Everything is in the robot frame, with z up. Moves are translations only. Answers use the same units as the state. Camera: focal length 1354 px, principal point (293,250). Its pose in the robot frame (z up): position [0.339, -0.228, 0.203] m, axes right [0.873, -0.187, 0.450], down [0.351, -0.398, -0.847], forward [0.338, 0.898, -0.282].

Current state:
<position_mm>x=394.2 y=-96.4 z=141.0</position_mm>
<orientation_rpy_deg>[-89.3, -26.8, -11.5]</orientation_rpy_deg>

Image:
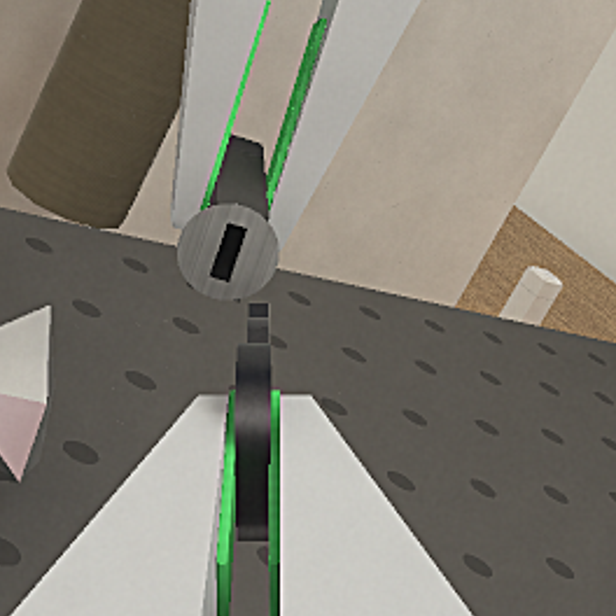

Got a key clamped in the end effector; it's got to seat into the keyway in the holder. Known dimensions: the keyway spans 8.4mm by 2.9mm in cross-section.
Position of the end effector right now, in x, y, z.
x=394.2 y=-96.4 z=141.0
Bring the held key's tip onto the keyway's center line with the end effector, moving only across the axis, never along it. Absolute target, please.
x=387.1 y=-95.3 z=146.0
